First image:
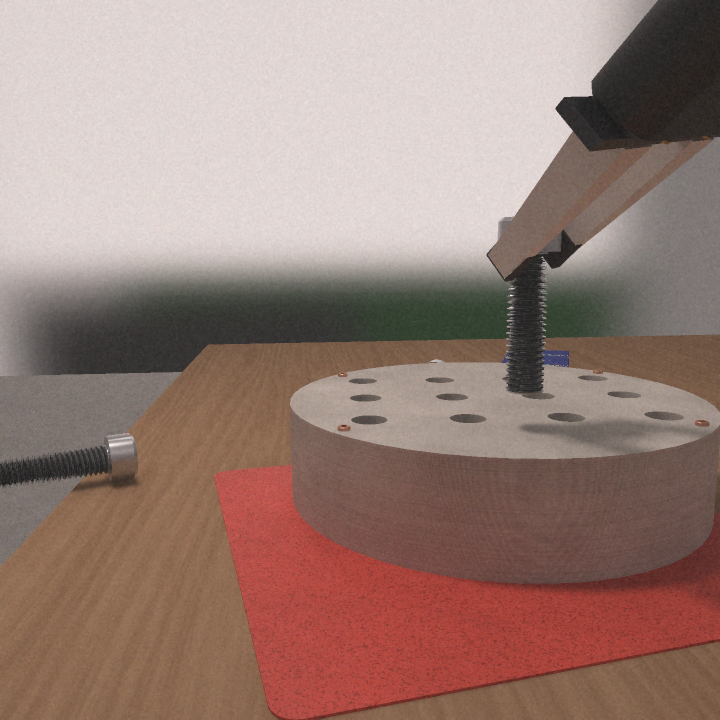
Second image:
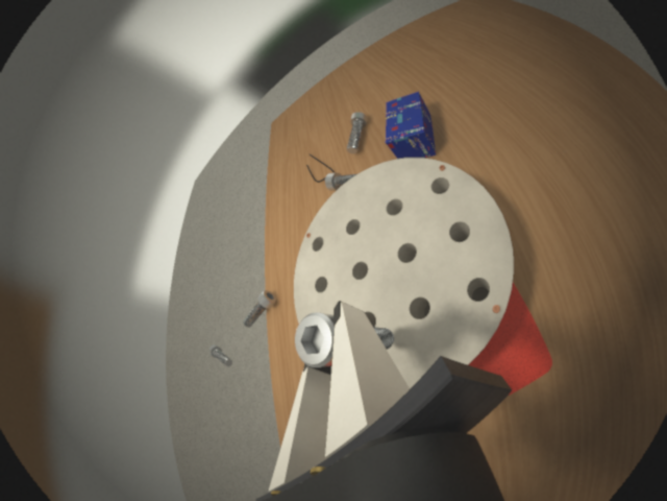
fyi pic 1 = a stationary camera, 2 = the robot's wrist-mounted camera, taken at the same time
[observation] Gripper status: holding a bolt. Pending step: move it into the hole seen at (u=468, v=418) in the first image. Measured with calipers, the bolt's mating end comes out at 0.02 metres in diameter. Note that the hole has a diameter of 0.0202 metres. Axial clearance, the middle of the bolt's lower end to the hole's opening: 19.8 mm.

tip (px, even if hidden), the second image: [384, 339]
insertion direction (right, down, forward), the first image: [0.01, 0.99, 0.17]
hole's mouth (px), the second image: [367, 321]
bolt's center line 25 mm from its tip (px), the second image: [369, 339]
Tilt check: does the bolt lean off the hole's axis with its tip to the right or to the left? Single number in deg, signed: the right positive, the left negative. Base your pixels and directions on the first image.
0
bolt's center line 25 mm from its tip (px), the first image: [525, 343]
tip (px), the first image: [524, 391]
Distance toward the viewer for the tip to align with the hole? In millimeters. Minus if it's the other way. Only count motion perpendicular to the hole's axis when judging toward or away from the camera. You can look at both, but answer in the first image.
-15.3
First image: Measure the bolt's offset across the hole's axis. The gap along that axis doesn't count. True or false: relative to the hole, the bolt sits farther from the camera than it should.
False
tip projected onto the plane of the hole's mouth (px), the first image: [522, 428]
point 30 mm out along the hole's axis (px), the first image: [469, 365]
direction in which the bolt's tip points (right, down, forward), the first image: [0.01, 0.99, 0.17]
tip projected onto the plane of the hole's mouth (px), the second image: [393, 338]
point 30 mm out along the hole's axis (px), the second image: [350, 319]
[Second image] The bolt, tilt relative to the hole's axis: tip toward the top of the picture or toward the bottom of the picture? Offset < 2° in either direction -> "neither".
neither
